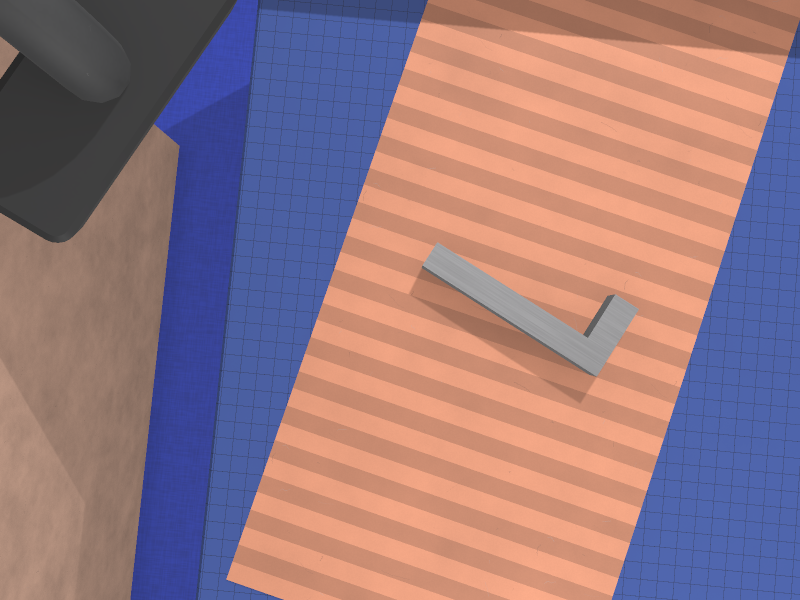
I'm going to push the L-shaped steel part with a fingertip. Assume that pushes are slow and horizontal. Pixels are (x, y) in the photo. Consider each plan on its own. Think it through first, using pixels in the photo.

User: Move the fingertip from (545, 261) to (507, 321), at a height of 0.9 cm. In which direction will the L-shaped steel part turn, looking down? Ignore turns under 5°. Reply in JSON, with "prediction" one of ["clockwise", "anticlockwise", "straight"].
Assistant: Center of mass: (533, 312)
Looking along the push, its line passes 1.1 cm right of the center of mass.
Pushing on the right turns it counterclockwise.
Answer: {"prediction": "anticlockwise"}

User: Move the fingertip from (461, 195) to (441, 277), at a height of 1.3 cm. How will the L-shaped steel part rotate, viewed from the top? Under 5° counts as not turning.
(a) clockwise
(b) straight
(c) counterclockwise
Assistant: Center of mass: (533, 312)
Looking along the push, its line passes 6.1 cm right of the center of mass.
Pushing on the right turns it counterclockwise.
Answer: c
